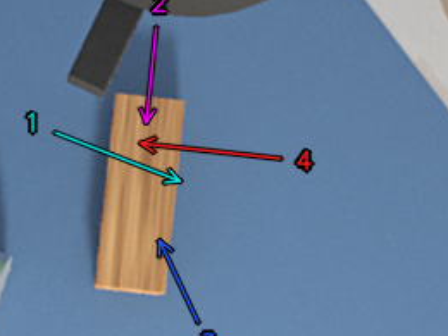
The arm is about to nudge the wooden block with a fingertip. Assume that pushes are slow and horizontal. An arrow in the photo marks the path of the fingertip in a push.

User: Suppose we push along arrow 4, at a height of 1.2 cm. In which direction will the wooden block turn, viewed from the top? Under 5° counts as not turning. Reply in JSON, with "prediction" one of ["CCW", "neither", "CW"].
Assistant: {"prediction": "CCW"}
